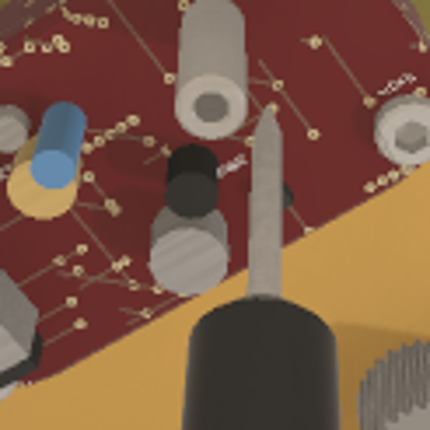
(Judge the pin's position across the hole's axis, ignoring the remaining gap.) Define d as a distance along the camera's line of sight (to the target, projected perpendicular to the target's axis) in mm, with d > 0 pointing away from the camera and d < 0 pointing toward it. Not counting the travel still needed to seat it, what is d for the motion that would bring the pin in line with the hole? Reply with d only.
1.4
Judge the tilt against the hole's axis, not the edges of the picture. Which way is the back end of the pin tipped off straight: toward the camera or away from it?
The back end is tipped away from the camera.
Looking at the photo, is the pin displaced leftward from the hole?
No
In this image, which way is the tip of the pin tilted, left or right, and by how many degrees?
Right, 3 degrees
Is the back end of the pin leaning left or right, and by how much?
Left, 3°
